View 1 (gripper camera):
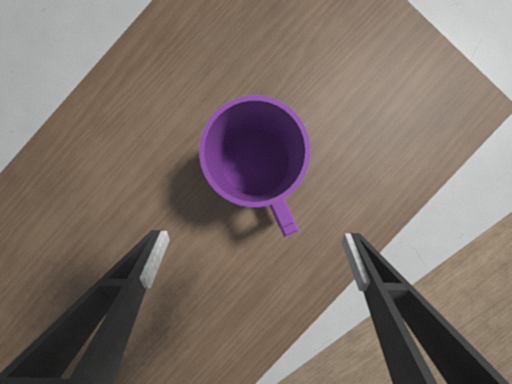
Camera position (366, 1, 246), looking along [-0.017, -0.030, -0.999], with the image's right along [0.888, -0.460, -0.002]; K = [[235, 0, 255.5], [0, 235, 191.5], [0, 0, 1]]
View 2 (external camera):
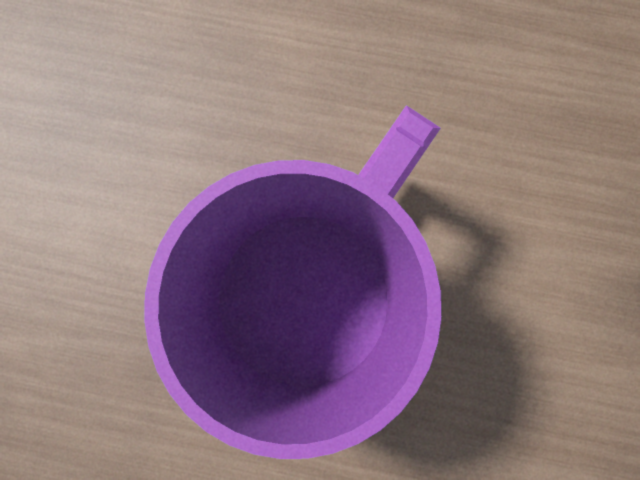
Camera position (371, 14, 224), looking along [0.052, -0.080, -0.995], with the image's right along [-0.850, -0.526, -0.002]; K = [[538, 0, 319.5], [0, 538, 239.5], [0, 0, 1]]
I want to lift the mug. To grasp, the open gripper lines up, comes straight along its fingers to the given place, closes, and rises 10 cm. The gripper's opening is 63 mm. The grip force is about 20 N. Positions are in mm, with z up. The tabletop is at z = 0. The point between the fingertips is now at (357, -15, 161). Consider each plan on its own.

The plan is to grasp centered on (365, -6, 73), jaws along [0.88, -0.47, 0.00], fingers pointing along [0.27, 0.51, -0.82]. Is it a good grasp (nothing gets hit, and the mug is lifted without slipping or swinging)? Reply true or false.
false

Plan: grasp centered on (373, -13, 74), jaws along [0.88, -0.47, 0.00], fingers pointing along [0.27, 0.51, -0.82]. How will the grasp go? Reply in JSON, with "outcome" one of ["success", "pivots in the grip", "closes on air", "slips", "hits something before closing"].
{"outcome": "hits something before closing"}

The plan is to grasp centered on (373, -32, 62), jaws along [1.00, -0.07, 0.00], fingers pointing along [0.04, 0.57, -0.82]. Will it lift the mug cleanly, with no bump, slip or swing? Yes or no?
Yes
